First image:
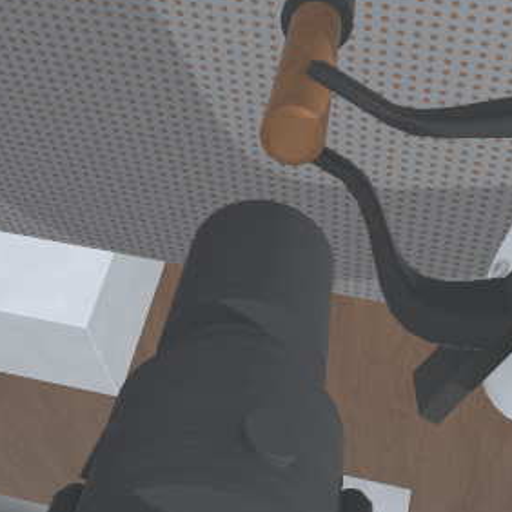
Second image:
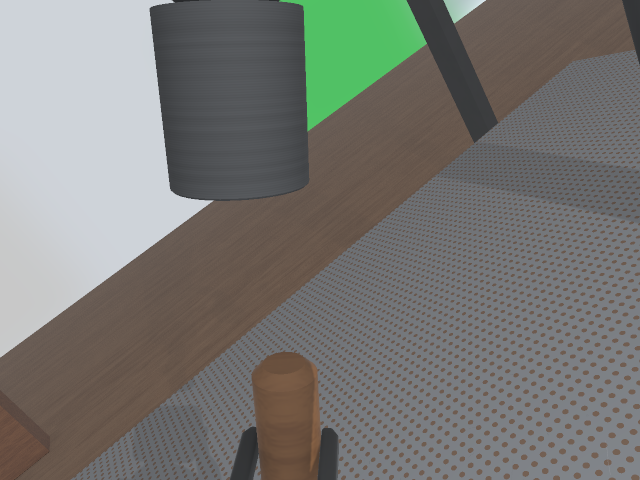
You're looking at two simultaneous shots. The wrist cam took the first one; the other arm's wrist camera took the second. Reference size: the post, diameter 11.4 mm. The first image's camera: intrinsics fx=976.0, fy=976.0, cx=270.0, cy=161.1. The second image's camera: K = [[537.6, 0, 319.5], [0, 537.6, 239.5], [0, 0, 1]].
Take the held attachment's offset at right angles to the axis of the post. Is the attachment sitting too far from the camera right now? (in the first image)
Yes
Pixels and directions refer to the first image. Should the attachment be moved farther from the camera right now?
No
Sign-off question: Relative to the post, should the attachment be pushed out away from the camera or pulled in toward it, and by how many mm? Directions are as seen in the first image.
In toward the camera, 4.4 mm
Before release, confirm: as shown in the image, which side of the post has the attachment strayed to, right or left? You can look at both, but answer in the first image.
Left
